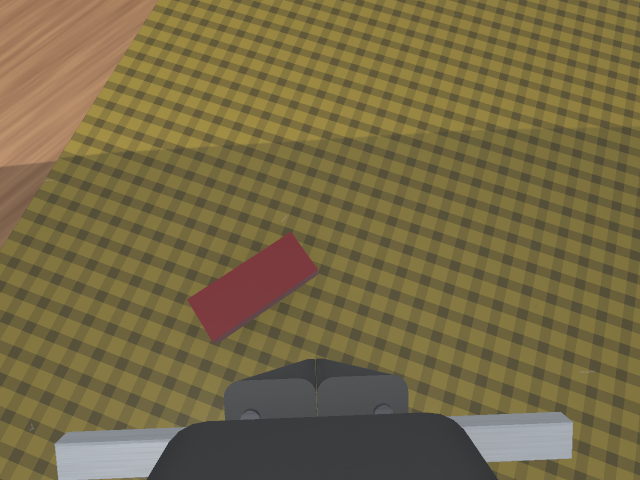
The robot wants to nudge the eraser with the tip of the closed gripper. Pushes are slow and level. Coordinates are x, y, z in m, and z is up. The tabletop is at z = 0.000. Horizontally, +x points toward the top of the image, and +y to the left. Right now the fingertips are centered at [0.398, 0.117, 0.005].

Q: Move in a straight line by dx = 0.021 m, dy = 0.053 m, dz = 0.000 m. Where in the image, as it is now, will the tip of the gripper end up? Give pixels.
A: [186, 311]

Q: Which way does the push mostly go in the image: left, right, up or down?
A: left

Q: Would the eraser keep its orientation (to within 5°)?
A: No.

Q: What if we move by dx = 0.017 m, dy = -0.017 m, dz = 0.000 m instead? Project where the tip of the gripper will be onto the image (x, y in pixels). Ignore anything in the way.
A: [356, 322]
